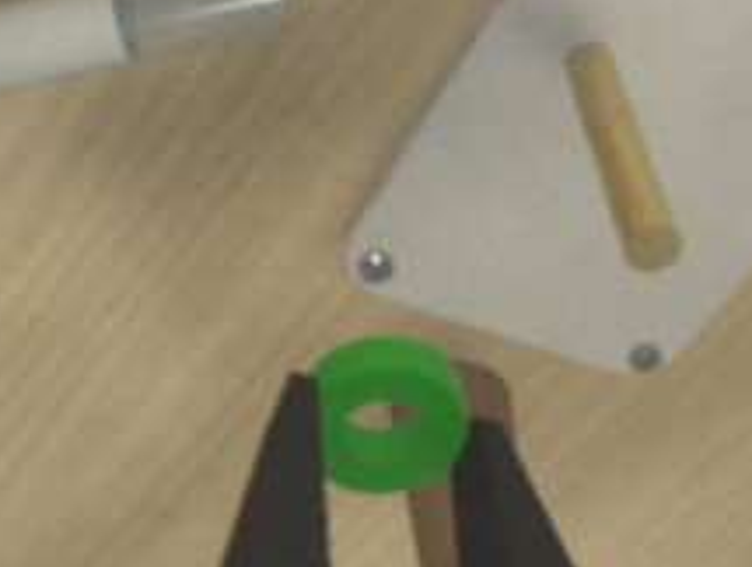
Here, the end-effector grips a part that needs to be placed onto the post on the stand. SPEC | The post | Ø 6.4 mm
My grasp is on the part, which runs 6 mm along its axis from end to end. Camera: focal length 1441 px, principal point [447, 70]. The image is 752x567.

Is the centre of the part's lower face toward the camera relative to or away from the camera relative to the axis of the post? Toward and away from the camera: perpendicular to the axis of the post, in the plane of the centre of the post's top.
away

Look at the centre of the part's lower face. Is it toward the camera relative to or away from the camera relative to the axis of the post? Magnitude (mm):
away, 11 mm

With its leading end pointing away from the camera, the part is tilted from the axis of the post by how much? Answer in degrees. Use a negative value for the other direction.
5

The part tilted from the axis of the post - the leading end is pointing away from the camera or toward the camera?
away

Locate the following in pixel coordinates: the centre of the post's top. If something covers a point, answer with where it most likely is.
[652, 249]

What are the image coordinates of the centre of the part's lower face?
[381, 397]

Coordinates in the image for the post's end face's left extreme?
[622, 255]

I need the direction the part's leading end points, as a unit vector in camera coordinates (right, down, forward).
[-0.10, -0.49, 0.87]

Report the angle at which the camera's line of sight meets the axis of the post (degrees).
44°

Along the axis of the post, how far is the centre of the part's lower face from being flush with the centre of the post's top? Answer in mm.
3 mm

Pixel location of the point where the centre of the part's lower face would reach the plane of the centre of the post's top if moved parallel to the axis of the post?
[379, 379]
